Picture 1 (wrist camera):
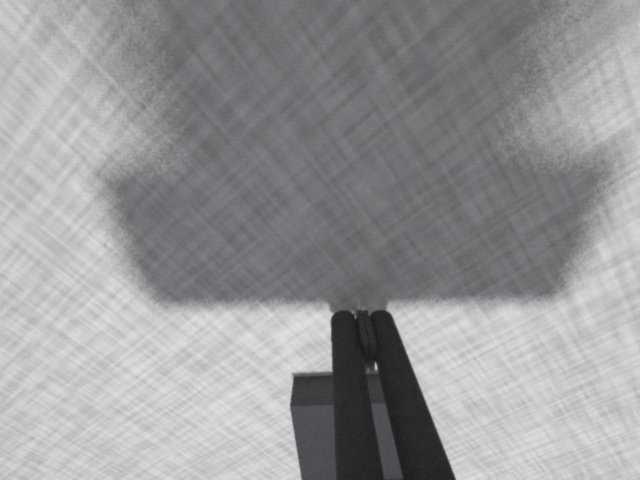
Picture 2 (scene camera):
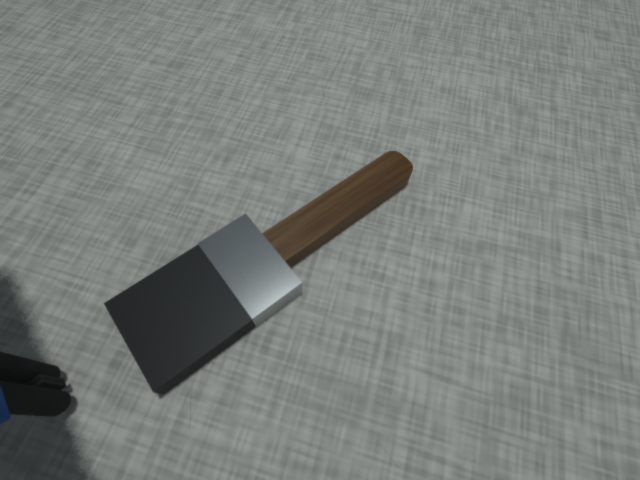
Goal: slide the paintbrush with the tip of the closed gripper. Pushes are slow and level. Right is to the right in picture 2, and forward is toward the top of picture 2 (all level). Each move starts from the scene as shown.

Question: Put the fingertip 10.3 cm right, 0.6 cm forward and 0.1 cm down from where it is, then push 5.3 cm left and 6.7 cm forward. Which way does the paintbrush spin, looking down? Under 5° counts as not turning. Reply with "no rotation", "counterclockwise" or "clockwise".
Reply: clockwise

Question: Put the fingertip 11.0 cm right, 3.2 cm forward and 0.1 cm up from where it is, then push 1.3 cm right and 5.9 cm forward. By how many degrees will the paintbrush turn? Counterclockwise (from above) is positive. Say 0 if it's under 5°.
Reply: 11

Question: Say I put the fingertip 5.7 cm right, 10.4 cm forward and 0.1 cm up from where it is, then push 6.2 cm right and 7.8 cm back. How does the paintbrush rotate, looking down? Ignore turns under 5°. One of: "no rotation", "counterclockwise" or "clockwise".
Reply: clockwise

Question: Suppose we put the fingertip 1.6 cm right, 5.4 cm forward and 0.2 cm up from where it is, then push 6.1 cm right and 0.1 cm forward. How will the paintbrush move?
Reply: It slides, and turns counterclockwise by about 15° (seen from above).

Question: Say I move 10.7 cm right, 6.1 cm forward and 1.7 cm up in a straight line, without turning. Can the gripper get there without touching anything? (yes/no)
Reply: no

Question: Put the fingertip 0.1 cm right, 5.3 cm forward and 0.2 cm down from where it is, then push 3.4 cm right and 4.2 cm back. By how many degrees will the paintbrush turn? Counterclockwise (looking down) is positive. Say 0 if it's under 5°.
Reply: 24

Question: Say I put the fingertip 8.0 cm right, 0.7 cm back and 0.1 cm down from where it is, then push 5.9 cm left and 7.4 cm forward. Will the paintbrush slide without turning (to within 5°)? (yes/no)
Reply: no

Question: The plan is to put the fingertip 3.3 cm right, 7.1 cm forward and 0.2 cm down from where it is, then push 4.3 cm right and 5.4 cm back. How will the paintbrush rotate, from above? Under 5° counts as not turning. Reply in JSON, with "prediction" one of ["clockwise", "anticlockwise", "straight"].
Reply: {"prediction": "anticlockwise"}

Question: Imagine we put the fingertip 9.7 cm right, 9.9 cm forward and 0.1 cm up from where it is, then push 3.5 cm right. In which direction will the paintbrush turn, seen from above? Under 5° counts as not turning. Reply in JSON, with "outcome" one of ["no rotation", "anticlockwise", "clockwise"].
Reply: {"outcome": "clockwise"}

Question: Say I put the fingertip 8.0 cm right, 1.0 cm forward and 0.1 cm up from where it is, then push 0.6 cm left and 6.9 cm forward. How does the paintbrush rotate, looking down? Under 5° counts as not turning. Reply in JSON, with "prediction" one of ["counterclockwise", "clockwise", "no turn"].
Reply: {"prediction": "clockwise"}

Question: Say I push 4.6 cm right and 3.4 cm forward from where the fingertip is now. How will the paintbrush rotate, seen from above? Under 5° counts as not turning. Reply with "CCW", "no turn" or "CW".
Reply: no turn

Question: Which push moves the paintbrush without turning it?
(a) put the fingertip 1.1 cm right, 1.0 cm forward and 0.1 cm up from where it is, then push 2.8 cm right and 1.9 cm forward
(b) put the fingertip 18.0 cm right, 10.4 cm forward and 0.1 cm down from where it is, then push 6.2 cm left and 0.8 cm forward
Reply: (a)

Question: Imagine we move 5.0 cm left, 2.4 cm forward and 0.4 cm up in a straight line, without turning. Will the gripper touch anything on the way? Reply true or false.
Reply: false

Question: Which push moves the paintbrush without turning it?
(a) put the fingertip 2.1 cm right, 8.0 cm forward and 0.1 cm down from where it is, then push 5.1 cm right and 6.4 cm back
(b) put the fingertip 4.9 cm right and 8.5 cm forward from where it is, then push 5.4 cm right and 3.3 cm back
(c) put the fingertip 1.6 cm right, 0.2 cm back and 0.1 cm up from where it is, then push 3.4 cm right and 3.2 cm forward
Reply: (c)
